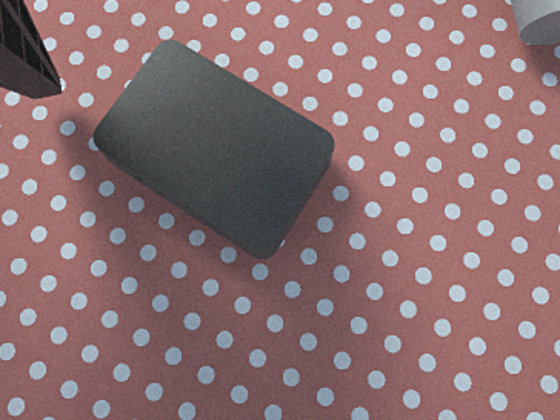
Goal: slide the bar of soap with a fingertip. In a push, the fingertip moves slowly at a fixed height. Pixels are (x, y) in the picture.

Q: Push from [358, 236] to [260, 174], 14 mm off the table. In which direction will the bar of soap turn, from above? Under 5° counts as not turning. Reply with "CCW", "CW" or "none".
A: none
